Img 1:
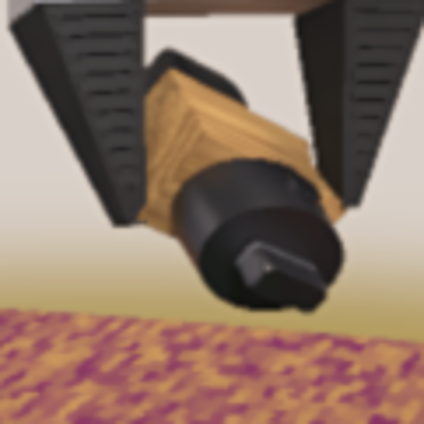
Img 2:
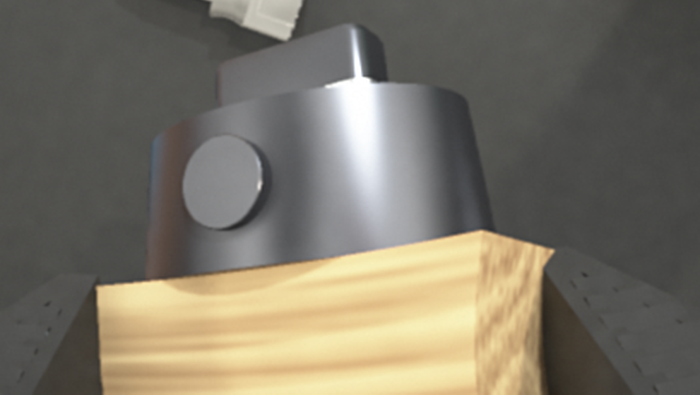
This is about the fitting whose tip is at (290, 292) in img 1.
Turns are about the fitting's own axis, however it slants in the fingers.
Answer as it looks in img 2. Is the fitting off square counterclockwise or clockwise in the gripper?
counterclockwise
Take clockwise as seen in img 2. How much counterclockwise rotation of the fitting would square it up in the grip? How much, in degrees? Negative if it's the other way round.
-30
